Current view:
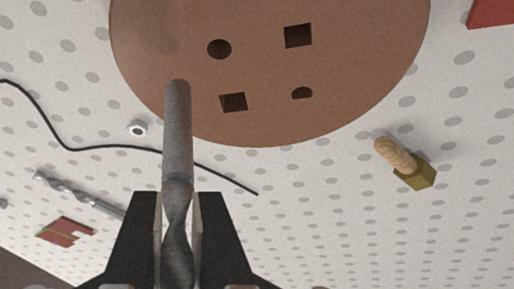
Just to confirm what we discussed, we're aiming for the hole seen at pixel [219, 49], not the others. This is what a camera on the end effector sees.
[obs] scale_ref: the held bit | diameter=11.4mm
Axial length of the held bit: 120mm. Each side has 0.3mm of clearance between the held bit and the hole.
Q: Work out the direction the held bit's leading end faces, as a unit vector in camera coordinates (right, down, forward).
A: [-0.01, -0.73, 0.68]
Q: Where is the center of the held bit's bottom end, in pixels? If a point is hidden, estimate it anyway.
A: (178, 87)
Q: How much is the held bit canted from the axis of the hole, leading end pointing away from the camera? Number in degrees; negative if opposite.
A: 6.1
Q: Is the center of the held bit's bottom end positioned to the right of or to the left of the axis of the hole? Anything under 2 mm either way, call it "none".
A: left
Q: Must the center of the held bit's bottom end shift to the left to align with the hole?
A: no
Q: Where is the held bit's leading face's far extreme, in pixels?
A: (177, 95)
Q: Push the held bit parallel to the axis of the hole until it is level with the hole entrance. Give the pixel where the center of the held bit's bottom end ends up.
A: (185, 50)
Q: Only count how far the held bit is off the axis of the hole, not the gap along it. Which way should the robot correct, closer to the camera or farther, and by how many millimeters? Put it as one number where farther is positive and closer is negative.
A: -3.2 mm
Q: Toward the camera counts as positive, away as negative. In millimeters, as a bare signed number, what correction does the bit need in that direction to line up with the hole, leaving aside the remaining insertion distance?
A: 3.2
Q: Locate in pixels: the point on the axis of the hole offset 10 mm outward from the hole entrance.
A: (217, 63)
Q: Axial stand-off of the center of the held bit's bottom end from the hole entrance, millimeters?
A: 26.8 mm
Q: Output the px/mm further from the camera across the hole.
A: 1.7
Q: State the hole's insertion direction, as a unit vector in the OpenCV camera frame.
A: [0.12, -0.79, 0.60]
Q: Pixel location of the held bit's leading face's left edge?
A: (167, 86)
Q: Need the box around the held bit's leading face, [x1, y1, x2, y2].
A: [167, 79, 188, 95]
